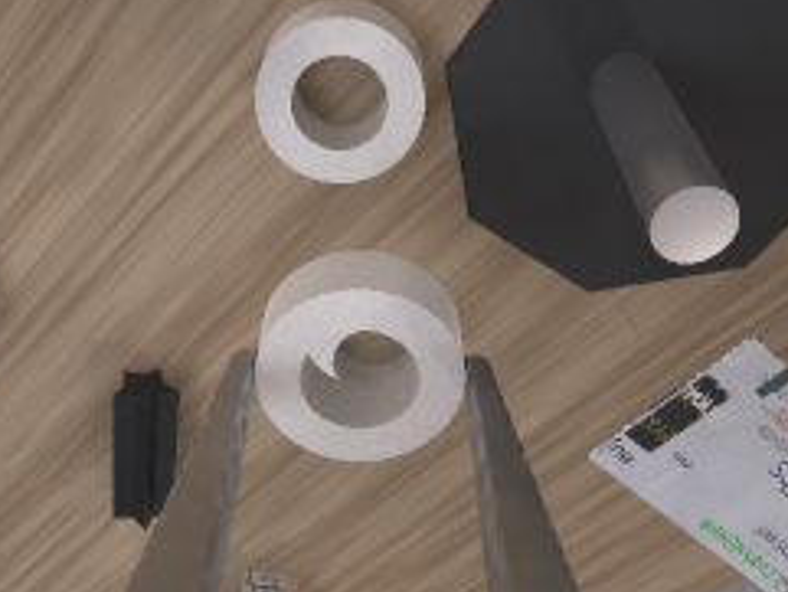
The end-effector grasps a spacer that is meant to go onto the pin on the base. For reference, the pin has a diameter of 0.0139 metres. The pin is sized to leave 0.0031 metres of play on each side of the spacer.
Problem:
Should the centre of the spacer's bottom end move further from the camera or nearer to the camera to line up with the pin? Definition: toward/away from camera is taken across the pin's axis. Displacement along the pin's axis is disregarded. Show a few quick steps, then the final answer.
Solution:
Leading end at [360, 337], pin at [694, 225]
Gap along the axis ≈ 0.6 mm
Pushed straight on, it lands at [360, 335]
Its miss has a component of 39.5 px further from the camera
Scale that way ≈ 5.02 px/mm
Offset = 39.5 / 5.02 = 7.9 mm
Answer: nearer
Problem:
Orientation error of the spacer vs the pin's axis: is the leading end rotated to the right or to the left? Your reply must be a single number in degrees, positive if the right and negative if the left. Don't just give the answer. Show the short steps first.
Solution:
Leading end at [360, 337]
10 mm back along its center line: [359, 369]
If it were straight, that would be at [359, 370]
The difference has a component of 1.1 px to the right
At about 5.83 px/mm, that's 1.1 / 5.83 = 0.2 mm
Its rear end leans asin(0.2 / 10) = 1° that way, so its leading end points to the left
Answer: -1
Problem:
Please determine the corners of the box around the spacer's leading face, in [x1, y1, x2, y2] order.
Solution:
[262, 249, 459, 415]
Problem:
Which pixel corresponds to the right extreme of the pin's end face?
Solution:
[739, 215]
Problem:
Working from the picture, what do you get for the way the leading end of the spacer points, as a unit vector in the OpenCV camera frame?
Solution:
[0.04, -0.59, 0.80]
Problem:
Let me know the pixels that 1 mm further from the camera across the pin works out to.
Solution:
5.4
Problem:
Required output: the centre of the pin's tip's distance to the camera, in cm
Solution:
17.1 cm
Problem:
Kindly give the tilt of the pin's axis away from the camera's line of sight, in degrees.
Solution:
32°
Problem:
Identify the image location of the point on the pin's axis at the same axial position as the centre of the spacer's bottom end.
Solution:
[695, 227]
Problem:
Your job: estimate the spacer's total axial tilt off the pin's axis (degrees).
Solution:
2°
